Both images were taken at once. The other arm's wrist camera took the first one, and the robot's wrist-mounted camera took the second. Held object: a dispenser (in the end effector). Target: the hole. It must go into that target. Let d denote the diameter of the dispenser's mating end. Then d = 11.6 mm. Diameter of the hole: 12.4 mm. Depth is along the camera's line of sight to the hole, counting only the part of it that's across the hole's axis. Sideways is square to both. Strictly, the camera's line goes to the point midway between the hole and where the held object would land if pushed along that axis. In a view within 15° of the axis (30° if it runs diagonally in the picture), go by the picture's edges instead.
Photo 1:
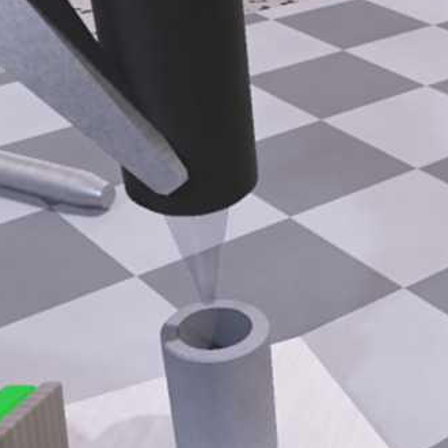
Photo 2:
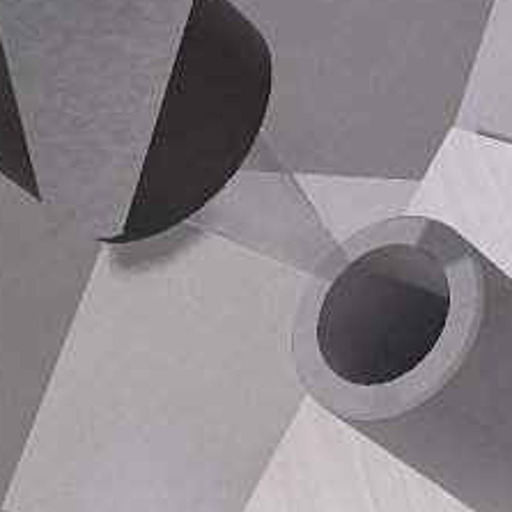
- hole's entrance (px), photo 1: (214, 327)
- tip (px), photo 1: (208, 301)
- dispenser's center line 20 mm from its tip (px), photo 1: (194, 194)
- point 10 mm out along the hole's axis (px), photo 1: (209, 276)
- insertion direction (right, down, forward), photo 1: [-0.02, 0.83, 0.56]
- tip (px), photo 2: (337, 269)
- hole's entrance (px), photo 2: (382, 313)
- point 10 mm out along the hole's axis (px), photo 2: (314, 261)
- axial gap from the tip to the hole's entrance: 6.2 mm
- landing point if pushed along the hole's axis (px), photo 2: (378, 300)
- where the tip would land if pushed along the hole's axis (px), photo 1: (211, 332)
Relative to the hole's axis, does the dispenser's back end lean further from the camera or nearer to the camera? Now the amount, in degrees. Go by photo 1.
4 degrees nearer
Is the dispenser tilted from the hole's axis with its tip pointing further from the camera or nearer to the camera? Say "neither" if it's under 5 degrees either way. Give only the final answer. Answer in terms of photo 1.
neither
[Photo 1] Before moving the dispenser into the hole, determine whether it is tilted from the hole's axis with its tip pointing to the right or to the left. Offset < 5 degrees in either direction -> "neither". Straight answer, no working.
neither
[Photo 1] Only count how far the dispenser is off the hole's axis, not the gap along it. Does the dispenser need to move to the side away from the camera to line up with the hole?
Yes
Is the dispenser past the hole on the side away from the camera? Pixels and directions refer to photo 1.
No
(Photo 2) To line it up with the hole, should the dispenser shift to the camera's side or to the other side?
the camera's side
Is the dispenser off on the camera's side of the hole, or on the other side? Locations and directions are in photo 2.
the other side
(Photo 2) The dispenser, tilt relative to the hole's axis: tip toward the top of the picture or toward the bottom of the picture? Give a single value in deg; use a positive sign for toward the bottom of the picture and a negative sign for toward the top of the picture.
1
